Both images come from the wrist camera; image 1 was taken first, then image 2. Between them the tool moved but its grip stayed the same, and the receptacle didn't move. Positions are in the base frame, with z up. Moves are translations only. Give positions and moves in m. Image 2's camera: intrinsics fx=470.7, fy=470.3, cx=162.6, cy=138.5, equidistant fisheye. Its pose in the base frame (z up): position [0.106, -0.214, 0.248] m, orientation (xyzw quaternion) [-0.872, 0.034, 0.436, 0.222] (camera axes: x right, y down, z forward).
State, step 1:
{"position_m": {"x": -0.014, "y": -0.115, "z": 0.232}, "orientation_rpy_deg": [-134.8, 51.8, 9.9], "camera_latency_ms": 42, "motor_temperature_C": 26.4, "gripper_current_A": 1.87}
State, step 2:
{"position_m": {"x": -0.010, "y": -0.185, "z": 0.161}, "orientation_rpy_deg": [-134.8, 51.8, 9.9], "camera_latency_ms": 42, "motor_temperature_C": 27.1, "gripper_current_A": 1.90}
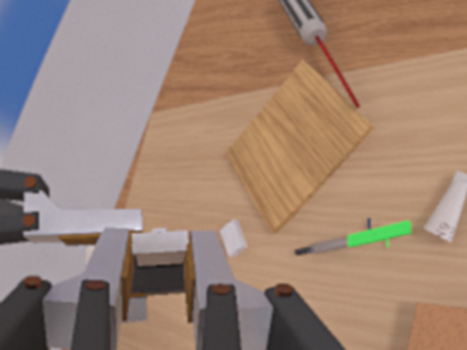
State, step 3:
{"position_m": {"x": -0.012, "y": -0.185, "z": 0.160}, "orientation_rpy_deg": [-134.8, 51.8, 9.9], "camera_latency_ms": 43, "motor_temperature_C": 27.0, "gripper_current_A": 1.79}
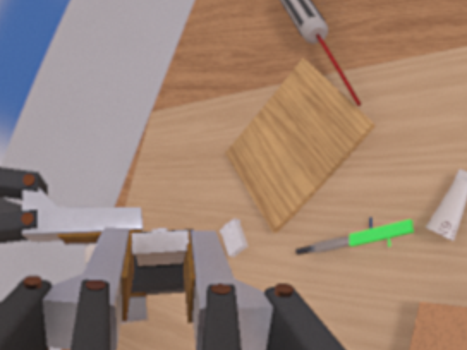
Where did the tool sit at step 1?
{"x": -0.014, "y": -0.115, "z": 0.232}

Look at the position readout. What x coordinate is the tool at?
-0.012 m
